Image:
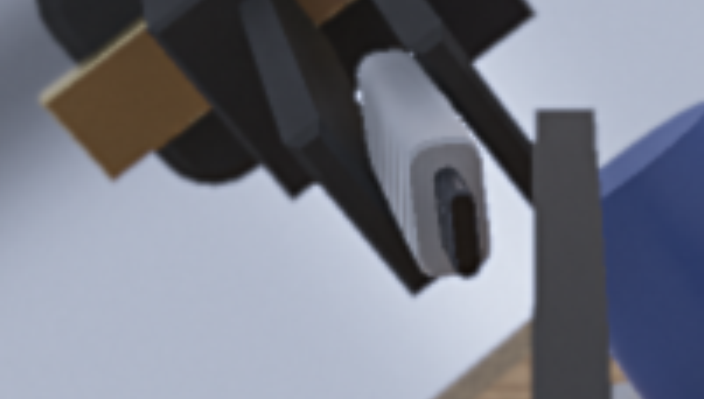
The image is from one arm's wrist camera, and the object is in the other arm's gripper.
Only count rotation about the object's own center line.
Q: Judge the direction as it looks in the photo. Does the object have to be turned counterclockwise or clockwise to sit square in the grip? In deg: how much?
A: 30° counterclockwise
